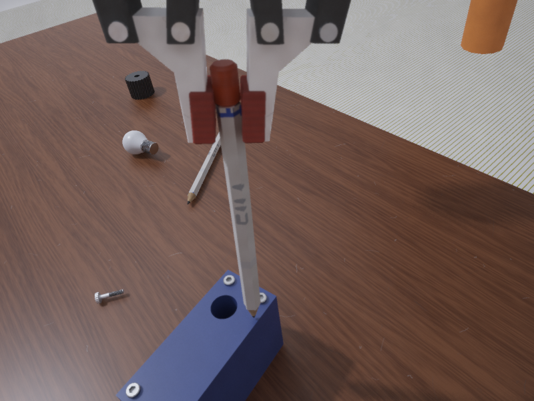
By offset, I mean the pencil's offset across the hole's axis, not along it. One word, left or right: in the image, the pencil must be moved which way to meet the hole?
left
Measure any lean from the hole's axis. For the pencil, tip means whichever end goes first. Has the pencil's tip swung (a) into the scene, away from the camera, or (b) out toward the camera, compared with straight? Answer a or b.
b
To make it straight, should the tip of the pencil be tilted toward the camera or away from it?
The tip should be tilted 2.9° away from the camera.
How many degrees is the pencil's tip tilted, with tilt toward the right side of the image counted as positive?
-3.8°
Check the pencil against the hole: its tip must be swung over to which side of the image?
Right
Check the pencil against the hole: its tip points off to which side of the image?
Left
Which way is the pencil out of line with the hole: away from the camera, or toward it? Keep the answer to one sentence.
It is out of line toward the camera.
